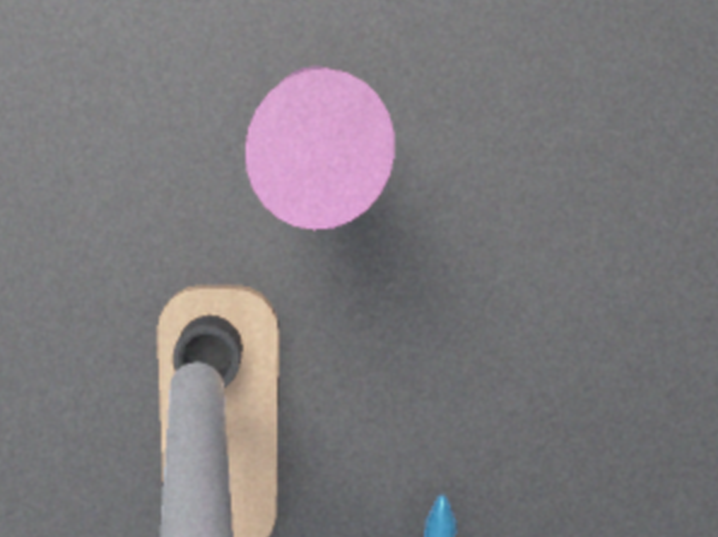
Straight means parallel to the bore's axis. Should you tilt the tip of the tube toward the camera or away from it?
away
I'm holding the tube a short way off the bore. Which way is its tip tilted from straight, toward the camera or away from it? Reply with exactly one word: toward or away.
toward
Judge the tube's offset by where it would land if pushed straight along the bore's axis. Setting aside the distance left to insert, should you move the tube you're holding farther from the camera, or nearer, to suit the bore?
Farther
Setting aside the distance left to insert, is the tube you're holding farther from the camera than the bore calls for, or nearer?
Nearer
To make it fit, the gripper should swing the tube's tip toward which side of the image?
Right
